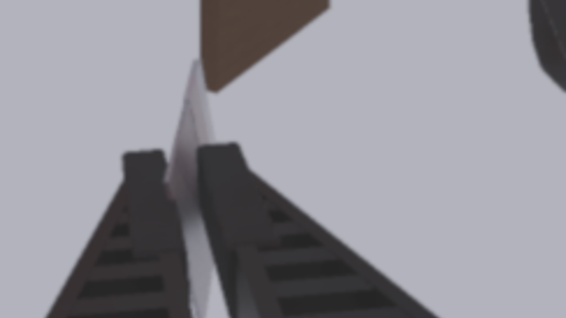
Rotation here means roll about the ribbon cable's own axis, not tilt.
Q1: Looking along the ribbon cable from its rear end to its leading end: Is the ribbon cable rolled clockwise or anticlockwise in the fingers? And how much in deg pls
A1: Anticlockwise, 8°
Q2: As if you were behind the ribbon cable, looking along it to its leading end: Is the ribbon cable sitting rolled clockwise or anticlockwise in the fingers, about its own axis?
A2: Anticlockwise
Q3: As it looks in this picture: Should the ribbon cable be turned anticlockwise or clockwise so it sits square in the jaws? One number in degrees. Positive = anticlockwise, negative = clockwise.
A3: -8
